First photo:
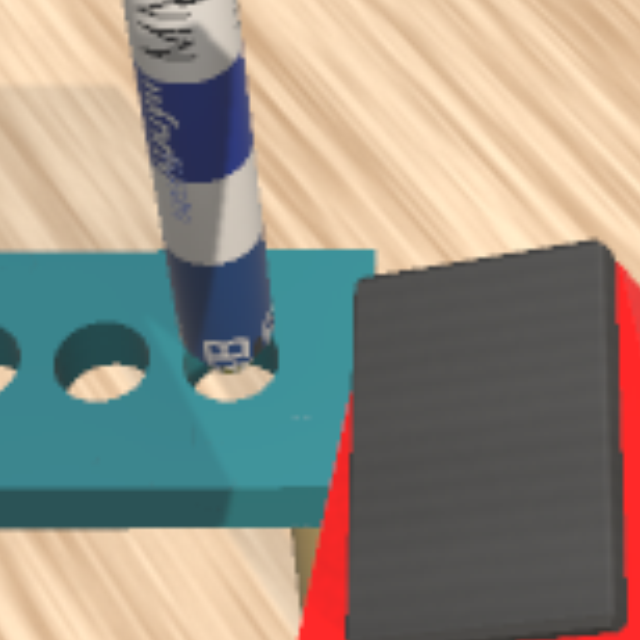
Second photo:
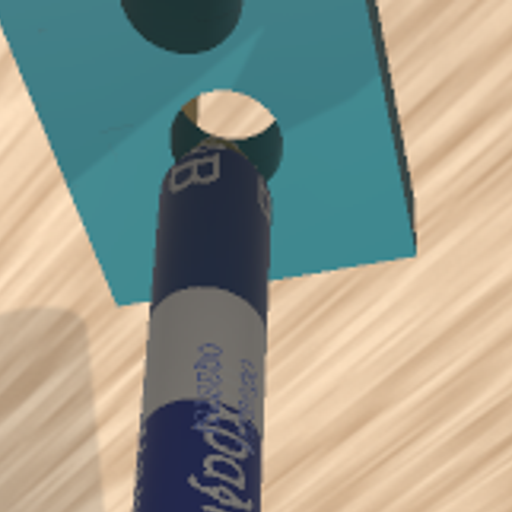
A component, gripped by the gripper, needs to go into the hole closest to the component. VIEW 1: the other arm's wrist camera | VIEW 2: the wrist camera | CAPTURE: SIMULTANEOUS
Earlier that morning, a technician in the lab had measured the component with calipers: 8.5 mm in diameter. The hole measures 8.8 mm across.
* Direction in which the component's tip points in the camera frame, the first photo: [0.00, 0.66, 0.75]
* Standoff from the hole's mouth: 1.2 mm
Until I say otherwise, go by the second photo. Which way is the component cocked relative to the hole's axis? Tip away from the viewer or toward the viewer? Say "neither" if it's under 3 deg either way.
neither
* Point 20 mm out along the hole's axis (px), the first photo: [211, 223]
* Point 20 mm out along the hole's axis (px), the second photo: [215, 327]
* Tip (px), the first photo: [231, 358]
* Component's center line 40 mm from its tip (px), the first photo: [188, 57]
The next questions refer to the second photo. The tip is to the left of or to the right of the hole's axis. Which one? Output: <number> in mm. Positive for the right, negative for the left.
-0.6
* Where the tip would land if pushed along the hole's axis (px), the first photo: [232, 366]
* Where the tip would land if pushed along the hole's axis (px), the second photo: [219, 147]
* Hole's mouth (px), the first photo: [231, 360]
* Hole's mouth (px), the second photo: [226, 144]
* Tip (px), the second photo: [218, 157]
